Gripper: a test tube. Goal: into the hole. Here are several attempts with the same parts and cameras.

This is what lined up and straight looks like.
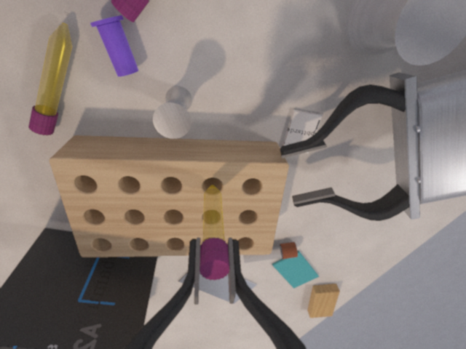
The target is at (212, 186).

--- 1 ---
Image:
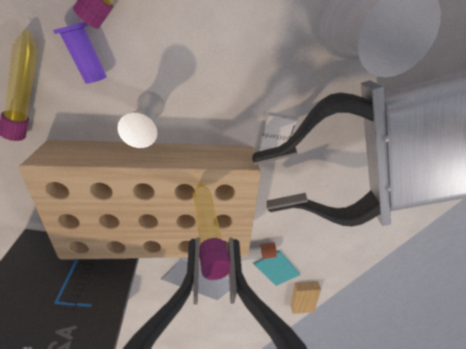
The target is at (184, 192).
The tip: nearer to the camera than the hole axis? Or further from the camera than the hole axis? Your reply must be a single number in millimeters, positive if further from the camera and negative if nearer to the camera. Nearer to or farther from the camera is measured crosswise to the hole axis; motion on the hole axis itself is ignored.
-7.5

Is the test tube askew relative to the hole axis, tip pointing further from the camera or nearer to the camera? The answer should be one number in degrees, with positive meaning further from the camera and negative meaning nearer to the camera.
+1

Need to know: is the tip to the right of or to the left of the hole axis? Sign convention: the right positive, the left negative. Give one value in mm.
+9.6

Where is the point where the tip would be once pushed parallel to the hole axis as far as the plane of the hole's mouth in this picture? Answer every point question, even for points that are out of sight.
(200, 184)

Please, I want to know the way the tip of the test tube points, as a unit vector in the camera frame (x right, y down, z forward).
[-0.21, -0.56, 0.80]

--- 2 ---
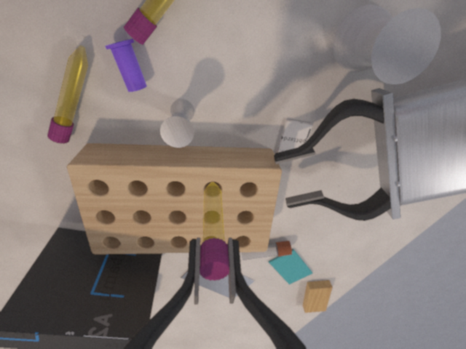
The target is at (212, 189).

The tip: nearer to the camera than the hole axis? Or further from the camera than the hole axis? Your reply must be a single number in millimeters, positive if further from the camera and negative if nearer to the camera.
-15.2

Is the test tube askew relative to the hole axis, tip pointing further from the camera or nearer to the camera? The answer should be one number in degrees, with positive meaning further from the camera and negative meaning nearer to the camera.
-3

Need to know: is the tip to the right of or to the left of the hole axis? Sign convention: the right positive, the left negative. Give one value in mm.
-0.1

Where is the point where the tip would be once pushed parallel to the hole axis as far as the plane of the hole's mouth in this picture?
(212, 171)

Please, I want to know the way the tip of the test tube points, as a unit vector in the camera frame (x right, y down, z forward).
[-0.08, -0.58, 0.81]

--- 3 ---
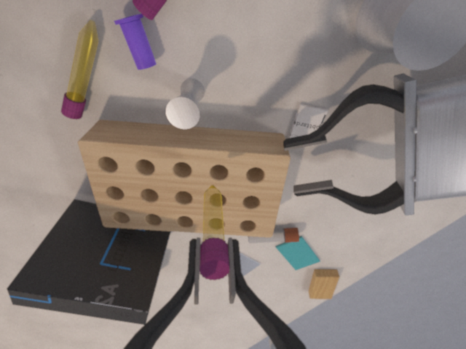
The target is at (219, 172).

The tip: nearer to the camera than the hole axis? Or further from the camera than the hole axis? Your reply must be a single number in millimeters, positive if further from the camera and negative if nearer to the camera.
-2.4

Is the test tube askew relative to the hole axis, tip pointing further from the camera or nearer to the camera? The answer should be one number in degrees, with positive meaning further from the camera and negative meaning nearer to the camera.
+5

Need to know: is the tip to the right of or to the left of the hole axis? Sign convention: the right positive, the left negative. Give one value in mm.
-3.4

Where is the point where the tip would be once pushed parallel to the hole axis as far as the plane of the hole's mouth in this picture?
(214, 169)

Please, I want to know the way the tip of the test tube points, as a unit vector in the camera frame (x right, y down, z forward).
[-0.08, -0.54, 0.84]

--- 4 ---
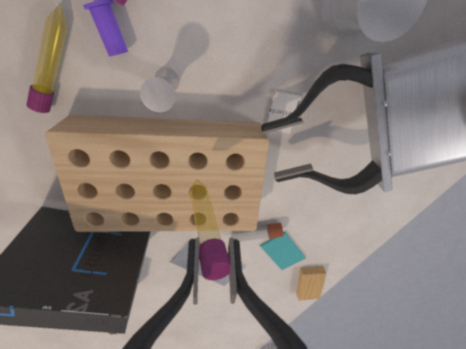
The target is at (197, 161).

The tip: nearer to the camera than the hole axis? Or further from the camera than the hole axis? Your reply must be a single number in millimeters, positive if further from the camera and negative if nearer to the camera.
+3.1

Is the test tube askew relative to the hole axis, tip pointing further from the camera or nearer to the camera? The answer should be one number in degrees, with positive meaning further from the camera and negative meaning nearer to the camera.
-5

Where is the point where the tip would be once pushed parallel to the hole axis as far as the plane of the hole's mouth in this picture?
(197, 165)

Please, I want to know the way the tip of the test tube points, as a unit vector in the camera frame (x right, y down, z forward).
[-0.24, -0.61, 0.76]

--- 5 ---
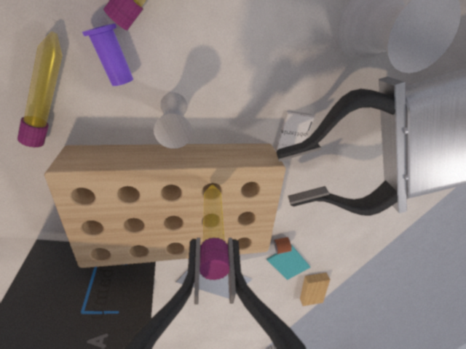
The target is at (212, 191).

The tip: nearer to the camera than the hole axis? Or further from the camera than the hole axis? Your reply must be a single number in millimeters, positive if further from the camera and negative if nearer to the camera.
-4.3

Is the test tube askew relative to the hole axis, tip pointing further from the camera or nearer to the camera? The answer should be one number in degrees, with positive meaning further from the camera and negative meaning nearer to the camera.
+3

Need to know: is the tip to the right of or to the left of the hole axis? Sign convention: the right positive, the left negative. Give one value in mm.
+0.8

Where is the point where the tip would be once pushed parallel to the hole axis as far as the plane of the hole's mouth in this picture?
(212, 186)

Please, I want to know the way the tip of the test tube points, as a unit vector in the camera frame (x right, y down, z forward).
[-0.08, -0.54, 0.84]
